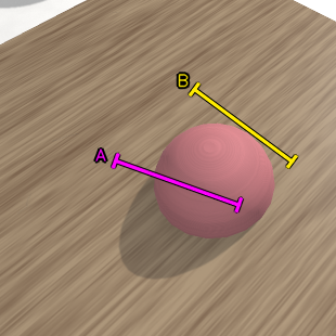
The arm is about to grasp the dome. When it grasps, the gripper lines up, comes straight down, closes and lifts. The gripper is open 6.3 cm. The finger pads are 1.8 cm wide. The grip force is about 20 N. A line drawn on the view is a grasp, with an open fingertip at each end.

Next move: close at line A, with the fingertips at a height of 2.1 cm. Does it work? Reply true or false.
false
